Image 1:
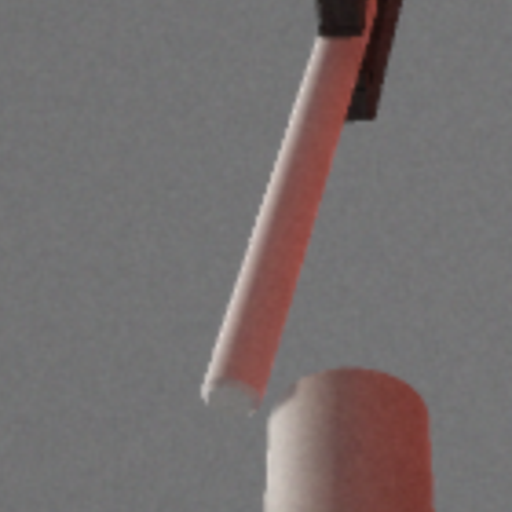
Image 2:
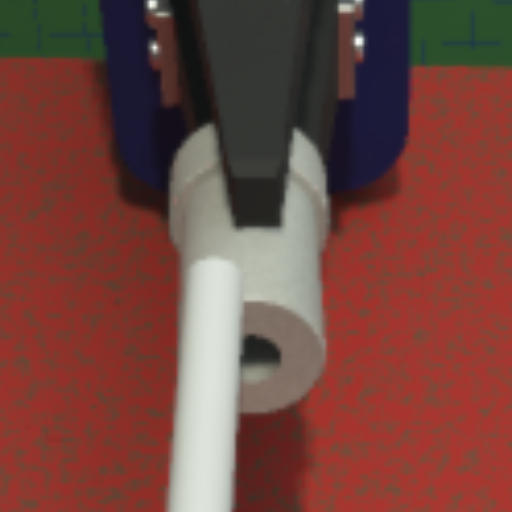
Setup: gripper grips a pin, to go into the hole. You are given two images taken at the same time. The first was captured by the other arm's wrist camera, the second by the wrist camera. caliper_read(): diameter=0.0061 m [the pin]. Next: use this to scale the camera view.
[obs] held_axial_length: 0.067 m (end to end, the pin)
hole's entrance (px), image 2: [251, 358]
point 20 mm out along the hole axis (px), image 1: [349, 284]
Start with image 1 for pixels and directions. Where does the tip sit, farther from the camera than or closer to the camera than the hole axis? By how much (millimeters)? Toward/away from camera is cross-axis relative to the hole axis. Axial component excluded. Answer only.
closer, 1.6 mm
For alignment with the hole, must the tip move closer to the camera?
no
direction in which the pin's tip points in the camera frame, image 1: [-0.11, 0.72, -0.69]
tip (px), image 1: [230, 402]
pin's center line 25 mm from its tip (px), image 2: [202, 466]
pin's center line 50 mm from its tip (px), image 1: [328, 83]
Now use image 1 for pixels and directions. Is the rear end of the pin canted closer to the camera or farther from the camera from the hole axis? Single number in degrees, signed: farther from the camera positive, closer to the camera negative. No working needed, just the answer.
-4.8
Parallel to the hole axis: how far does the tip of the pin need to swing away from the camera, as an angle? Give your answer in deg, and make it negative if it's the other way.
-4.8
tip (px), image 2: [215, 274]
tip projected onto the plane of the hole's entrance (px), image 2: [215, 271]
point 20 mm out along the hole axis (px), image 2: [254, 482]
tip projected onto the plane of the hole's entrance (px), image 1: [229, 406]
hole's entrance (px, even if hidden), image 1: [349, 420]
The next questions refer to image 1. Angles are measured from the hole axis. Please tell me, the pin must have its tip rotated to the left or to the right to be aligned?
To the right.
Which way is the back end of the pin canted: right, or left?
It's canted right.
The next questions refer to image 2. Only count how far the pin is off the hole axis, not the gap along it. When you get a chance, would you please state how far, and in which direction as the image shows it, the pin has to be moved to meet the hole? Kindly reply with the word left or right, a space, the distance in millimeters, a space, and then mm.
right 3.8 mm
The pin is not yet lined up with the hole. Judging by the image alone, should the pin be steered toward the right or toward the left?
Toward the right
